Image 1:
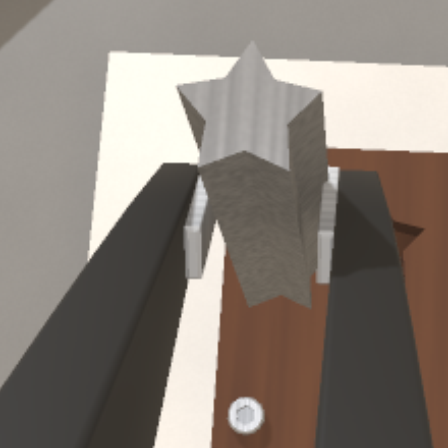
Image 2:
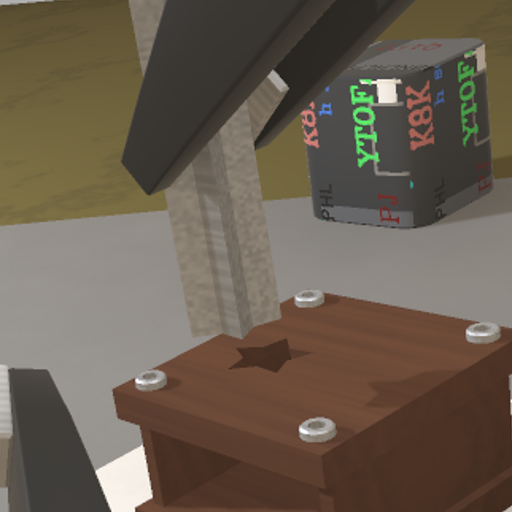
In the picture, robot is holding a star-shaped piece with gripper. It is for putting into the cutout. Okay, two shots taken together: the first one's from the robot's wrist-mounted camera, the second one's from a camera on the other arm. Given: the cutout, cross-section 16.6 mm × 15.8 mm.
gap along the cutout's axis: 14.3 mm
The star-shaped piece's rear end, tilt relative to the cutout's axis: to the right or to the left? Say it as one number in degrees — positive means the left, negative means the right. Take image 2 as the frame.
+1
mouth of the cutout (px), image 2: (267, 356)
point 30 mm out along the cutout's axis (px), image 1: (381, 192)
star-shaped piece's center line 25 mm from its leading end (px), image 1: (272, 221)
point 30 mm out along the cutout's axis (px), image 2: (247, 209)
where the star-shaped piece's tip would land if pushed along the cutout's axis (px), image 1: (286, 286)
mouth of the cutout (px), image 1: (376, 241)
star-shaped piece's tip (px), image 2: (234, 323)
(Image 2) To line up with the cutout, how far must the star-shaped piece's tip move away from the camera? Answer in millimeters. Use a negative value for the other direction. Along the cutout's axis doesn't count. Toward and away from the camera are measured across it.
+16.4
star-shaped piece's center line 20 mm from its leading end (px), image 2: (215, 218)
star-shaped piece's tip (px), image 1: (282, 266)
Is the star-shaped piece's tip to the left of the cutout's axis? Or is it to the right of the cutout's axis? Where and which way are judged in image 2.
left
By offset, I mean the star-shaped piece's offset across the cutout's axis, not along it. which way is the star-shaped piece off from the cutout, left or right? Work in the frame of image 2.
left
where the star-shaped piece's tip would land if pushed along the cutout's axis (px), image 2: (244, 394)
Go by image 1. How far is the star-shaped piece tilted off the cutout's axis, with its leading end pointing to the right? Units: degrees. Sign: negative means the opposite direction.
+1
